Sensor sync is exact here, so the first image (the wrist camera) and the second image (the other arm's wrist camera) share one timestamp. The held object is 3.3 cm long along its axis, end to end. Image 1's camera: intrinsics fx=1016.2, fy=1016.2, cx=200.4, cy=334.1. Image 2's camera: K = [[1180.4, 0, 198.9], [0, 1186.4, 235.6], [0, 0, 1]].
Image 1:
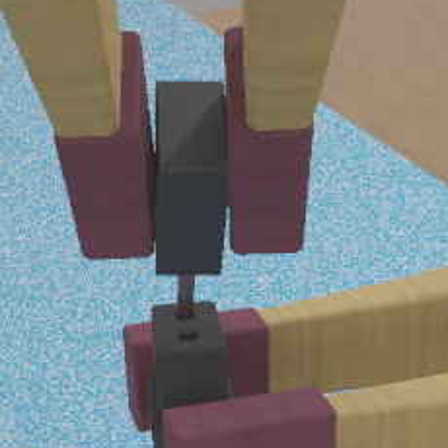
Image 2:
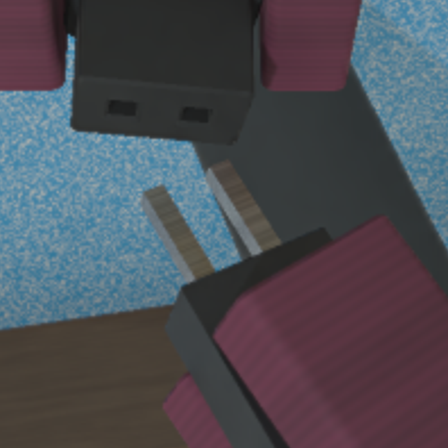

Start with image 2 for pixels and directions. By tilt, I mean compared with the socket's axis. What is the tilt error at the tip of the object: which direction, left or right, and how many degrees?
Left, 29°
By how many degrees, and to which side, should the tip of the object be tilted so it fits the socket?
29° to the right
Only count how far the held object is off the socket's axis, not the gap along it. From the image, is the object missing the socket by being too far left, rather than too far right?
No
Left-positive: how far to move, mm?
2.7 mm
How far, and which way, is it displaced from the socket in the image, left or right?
2.7 mm right
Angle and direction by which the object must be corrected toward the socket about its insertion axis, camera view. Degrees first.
3° counterclockwise
